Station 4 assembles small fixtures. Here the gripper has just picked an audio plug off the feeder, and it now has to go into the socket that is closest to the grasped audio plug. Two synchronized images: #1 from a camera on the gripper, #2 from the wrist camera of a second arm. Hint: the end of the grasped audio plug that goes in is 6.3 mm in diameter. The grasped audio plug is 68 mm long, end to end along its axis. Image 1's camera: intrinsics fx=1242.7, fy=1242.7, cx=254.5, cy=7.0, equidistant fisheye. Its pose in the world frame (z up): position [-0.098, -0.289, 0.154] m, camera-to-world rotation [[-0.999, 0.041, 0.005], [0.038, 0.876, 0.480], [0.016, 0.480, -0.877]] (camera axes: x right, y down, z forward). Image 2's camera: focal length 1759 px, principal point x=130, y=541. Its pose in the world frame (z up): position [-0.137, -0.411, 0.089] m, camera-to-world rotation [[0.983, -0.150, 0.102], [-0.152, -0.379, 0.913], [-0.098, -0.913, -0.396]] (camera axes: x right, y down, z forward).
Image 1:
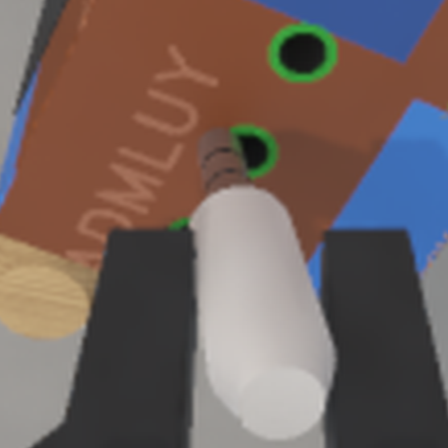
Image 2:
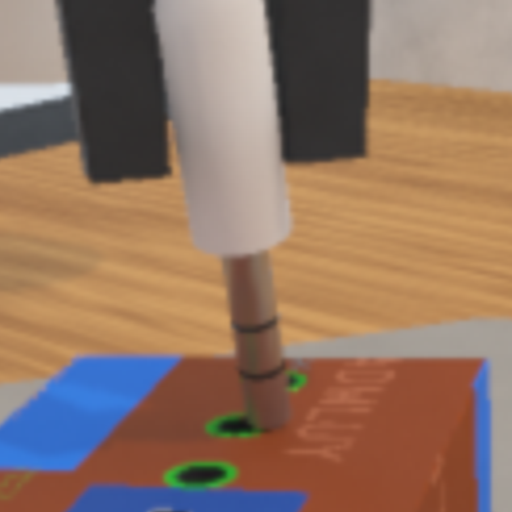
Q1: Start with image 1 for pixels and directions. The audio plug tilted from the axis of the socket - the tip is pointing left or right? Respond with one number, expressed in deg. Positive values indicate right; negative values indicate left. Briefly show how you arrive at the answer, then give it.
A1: Tip at x=218, y=146
50 mm back along its center line: x=259, y=313
If it were straight, that would be at x=214, y=397
The difference has a component of 44.5 px right
At about 9.04 px/mm, that's 44.5 / 9.04 = 4.9 mm
Its back end leans asin(4.9 / 50) = 6° that way, so its tip points left
Answer: -6

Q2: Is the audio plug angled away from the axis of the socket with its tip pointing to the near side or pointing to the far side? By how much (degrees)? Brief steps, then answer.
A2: Tip at x=218, y=146
50 mm back along its center line: x=259, y=313
If it were straight, that would be at x=214, y=397
The difference has a component of 73.6 px to the near side
At about 6.33 px/mm, that's 73.6 / 6.33 = 11.6 mm
Its back end leans asin(11.6 / 50) = 13° that way, so its tip points to the far side
Answer: 13 degrees to the far side

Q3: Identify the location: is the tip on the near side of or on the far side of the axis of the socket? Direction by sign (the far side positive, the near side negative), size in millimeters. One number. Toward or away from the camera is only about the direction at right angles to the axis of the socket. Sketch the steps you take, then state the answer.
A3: Image 1: tip at x=218, y=146, socket at x=245, y=152
Image 2: tip at x=269, y=421, socket at x=240, y=425
Let g be the gap along the axis, d the offset away from image 1's camera, and s the offset to the right in image 1
s ≈ -4.0 mm
In image 1 it looks -1.0 mm out along the axis: 0.58 g + 0.82 d + 0.02 s = -1.0
In image 2 it looks 0.3 mm out along the axis: 0.94 g + 0.34 d - 0.05 s = 0.3
Solving: g = 0.7 mm, d = -1.6 mm
Answer: -1.6
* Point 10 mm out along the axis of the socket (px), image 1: x=246, y=193
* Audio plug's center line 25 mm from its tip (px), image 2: x=246, y=264
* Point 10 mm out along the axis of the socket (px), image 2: x=234, y=357
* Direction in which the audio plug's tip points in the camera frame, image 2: [0.17, 0.78, 0.60]
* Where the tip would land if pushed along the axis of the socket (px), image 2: x=270, y=425
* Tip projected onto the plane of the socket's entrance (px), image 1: x=218, y=143

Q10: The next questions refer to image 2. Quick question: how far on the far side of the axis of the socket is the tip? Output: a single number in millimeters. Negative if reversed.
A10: -1.0
